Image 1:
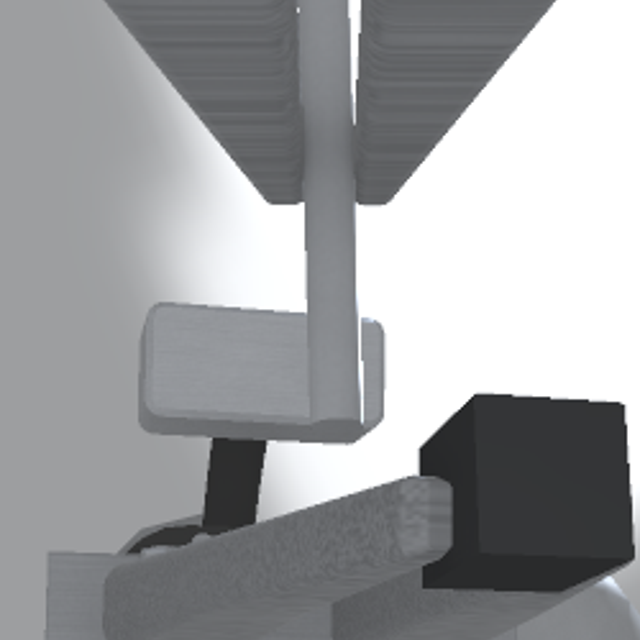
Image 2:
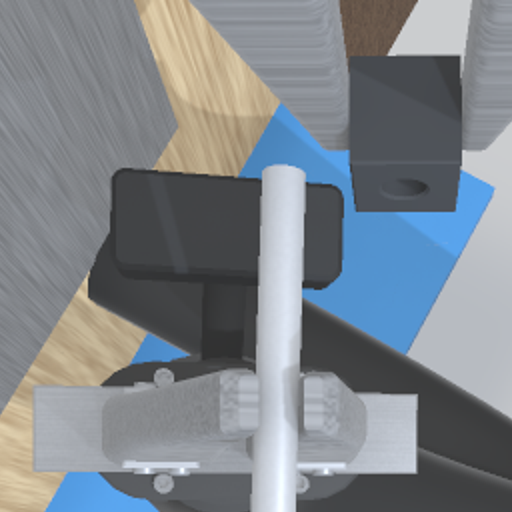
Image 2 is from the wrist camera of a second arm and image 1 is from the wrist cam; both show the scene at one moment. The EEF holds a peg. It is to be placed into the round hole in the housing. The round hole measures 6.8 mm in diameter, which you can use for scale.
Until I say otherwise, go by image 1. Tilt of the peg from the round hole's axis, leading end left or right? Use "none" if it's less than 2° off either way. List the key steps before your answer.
Leading end at (336, 426)
30 mm back along its center line: (329, 171)
If it were straight, that would be at (332, 175)
The difference has a component of 2.7 px left
At about 8.74 px/mm, that's 2.7 / 8.74 = 0.3 mm
Its back end leans asin(0.3 / 30) = 1° that way, so its leading end points right
Final answer: none
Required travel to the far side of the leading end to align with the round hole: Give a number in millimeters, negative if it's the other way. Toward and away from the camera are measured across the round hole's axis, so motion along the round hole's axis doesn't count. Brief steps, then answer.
Image 1: leading end at (336, 426), round hole at (514, 424)
Image 2: leading end at (284, 173), round hole at (404, 189)
Let g be the gap along the axis, d the offset away from image 1's camera, and s the offset to the right in image 1
s ≈ -18.9 mm
In image 1 it looks 1.1 mm out along the axis: 0.95 g - 0.31 d - 0.02 s = 1.1
In image 2 it looks -16.6 mm across the axis (right is positive): 0.31 d + 0.95 s = -16.6
Solving: g = 2.2 mm, d = 4.4 mm
Final answer: -4.4
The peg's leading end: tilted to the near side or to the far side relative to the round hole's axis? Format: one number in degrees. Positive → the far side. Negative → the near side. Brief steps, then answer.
Leading end at (336, 426)
30 mm back along its center line: (329, 171)
If it were straight, that would be at (332, 175)
The difference has a component of 4.9 px to the near side
At about 4.63 px/mm, that's 4.9 / 4.63 = 1.1 mm
Its back end leans asin(1.1 / 30) = 2° that way, so its leading end points to the far side
Final answer: +2
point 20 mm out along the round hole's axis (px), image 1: (506, 246)
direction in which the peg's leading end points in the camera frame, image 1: [0.03, 0.99, -0.16]
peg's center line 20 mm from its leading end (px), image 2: (279, 316)
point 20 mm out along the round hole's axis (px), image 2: (404, 320)
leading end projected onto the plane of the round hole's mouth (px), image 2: (284, 158)
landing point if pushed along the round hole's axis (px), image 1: (337, 445)
